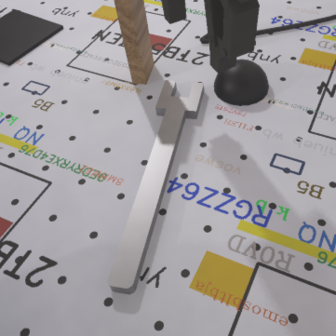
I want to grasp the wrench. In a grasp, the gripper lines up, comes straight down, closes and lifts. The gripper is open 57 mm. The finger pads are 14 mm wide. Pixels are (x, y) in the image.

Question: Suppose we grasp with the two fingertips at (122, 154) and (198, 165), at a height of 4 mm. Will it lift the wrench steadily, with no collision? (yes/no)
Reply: yes
